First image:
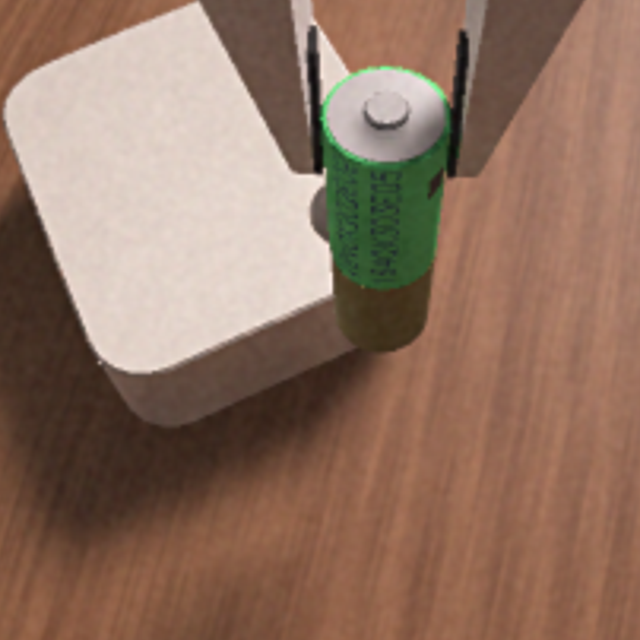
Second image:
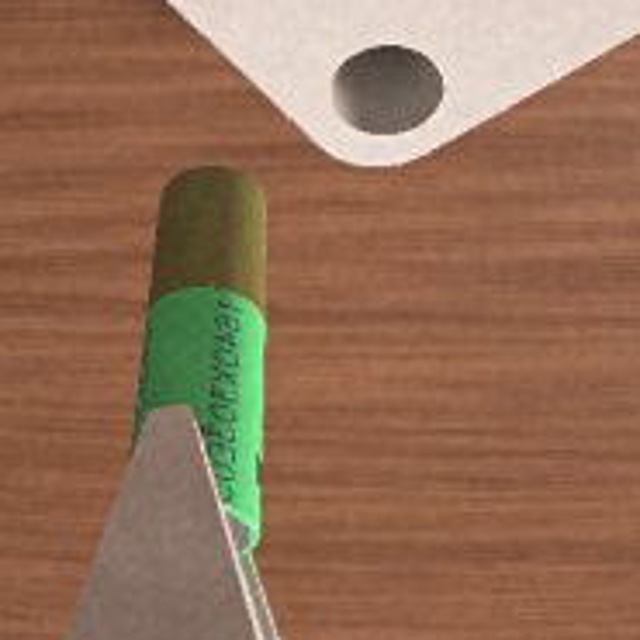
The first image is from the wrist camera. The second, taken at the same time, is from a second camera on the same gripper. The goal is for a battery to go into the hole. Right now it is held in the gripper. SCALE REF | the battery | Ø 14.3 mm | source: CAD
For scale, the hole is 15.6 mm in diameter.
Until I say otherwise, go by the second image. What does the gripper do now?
Move the battery 24 mm to the right and 9 mm toward the viewer. Then push it straight in.
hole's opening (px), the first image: [353, 211]
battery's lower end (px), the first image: [381, 311]
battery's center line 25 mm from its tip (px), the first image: [383, 228]
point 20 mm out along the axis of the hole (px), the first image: [351, 145]
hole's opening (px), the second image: [387, 91]
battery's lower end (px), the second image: [213, 203]
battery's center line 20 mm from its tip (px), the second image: [205, 317]
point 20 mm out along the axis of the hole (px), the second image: [398, 192]
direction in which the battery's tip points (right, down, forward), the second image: [0.06, -0.72, 0.69]
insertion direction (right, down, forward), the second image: [0.06, -0.72, 0.69]
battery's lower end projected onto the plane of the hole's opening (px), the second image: [216, 147]
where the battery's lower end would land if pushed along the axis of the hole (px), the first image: [380, 341]
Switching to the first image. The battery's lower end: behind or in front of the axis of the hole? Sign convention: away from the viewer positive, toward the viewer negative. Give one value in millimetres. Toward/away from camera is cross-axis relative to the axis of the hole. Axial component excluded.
-25
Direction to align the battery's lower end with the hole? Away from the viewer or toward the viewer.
away
